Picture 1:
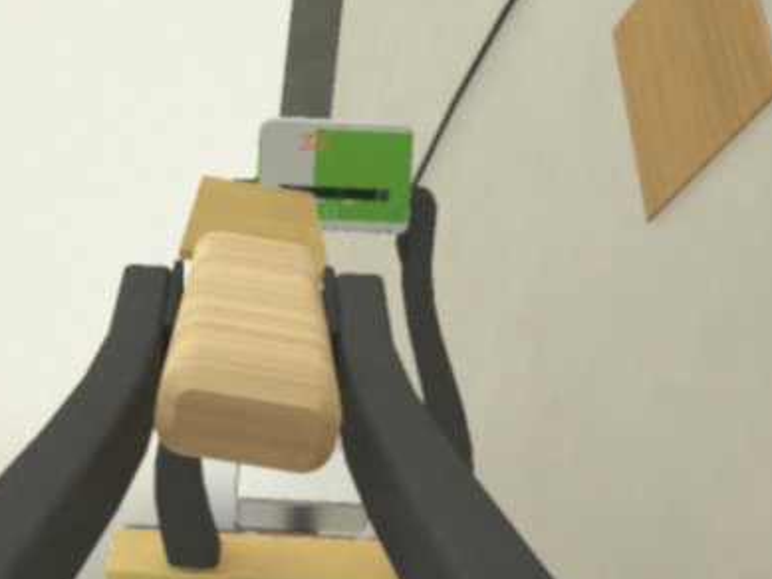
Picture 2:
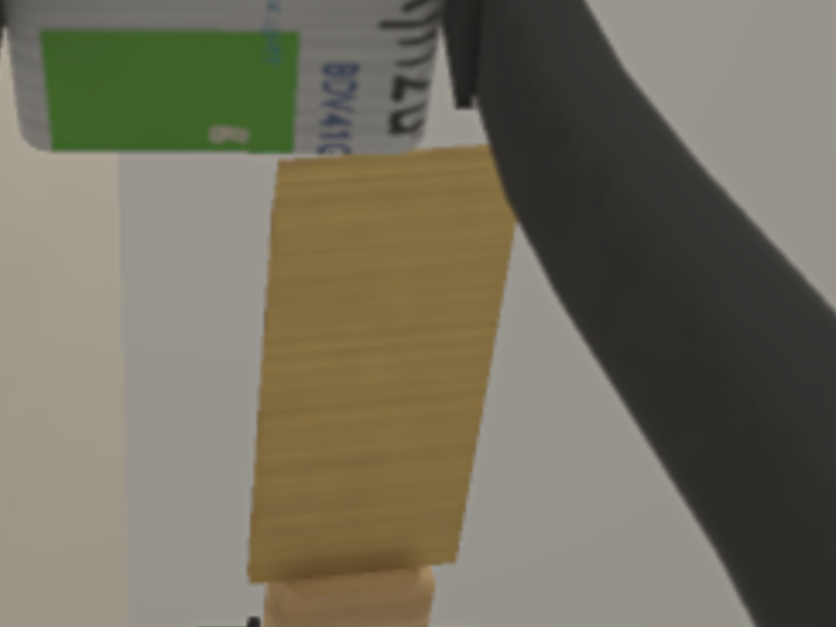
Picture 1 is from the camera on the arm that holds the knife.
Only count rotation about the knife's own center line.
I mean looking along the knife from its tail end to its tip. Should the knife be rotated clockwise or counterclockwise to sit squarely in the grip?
counterclockwise
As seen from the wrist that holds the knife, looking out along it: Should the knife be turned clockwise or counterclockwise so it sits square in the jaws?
counterclockwise
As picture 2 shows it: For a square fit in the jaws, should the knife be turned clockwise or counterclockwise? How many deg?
7.6° clockwise
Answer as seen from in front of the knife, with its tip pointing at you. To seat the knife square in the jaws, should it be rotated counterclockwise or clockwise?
clockwise
